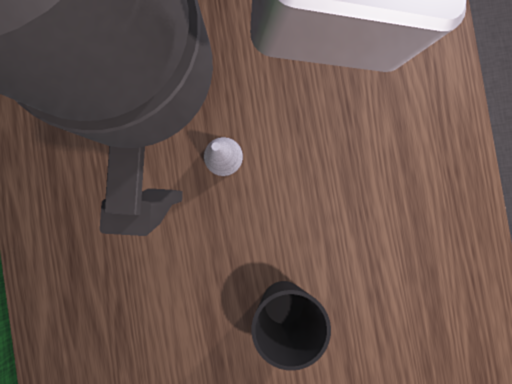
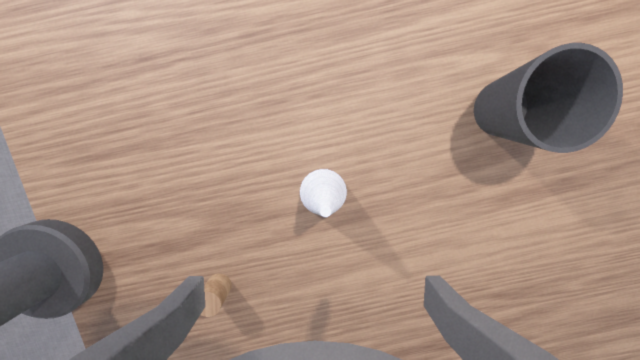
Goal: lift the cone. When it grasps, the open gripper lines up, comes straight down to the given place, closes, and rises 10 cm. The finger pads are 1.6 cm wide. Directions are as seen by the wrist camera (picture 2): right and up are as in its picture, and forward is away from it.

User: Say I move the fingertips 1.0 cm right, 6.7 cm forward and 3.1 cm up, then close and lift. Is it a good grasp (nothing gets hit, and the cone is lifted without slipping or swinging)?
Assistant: No
